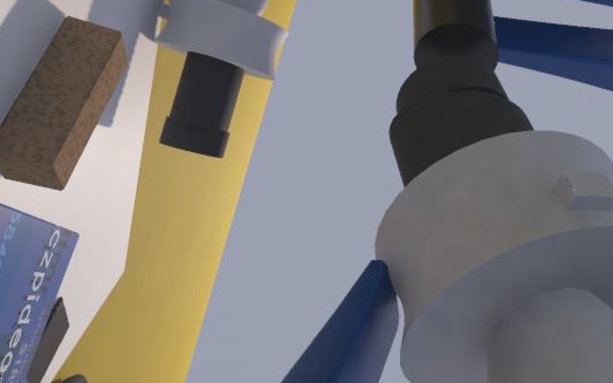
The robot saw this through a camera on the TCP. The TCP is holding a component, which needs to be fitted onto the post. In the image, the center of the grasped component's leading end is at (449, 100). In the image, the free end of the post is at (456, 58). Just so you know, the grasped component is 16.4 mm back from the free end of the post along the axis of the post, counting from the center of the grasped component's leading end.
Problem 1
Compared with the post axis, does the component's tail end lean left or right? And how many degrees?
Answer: right, 13 degrees
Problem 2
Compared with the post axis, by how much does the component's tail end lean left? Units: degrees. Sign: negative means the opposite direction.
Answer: -13
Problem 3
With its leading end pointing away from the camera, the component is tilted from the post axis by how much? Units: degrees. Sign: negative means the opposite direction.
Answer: 5
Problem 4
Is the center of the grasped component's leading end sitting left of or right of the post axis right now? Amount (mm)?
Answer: left, 3 mm
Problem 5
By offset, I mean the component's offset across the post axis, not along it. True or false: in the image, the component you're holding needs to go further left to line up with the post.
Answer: False
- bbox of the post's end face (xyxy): [413, 23, 498, 89]
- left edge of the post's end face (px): (414, 60)
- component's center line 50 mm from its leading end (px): (513, 251)
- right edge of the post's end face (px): (498, 56)
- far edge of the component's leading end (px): (453, 139)
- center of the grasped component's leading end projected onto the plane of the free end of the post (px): (446, 57)
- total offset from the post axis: 3 mm
